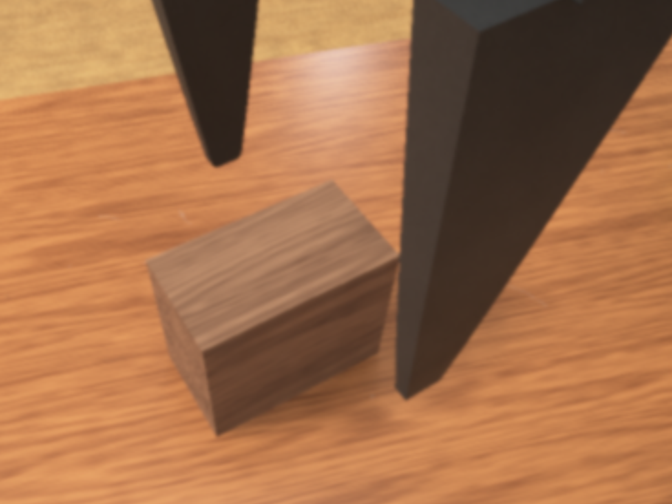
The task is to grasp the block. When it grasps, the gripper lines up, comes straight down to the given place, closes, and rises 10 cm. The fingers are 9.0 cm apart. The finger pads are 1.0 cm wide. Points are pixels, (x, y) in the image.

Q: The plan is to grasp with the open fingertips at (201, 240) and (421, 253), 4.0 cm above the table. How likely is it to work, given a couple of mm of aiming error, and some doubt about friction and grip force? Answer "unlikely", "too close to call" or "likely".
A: unlikely
